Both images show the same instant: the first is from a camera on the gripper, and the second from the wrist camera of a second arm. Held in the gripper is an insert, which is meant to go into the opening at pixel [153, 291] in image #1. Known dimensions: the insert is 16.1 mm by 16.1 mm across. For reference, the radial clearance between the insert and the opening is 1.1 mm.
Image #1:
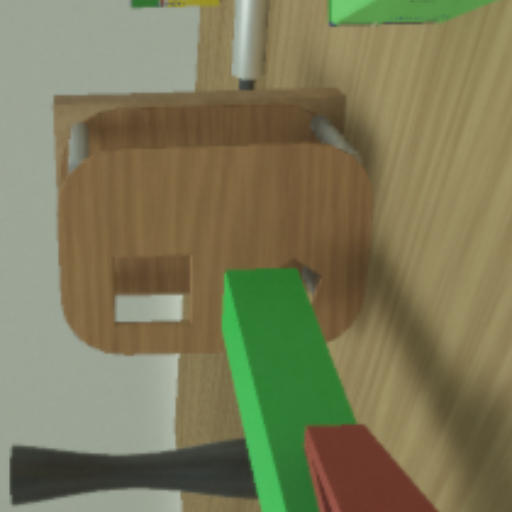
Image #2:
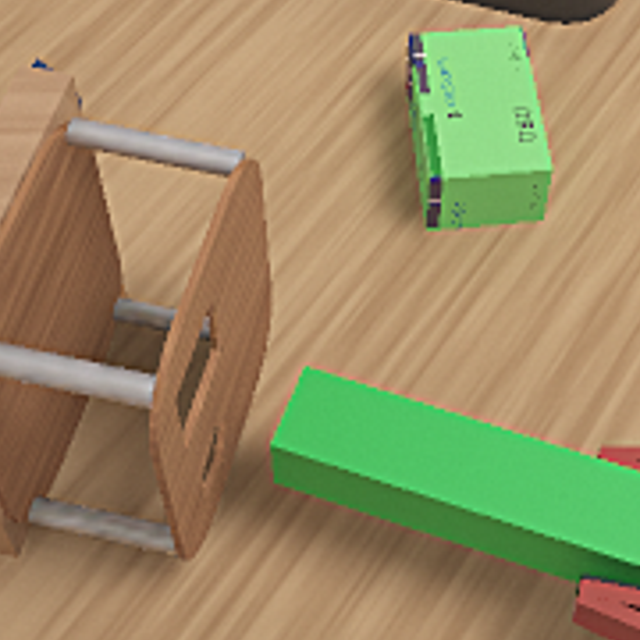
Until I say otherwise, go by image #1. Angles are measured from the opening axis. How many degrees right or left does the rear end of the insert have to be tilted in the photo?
2° right.
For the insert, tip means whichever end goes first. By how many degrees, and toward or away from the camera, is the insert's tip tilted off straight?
6 degrees, toward the camera.
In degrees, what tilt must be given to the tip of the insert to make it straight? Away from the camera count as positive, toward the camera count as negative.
+6°
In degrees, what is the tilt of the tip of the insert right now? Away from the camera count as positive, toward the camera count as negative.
-6°
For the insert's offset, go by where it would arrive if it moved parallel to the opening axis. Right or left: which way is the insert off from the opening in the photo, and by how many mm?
Right, 23.6 mm
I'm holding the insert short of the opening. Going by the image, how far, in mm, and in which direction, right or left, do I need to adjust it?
23.6 mm, left
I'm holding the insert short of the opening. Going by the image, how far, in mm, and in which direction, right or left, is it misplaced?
23.6 mm, right
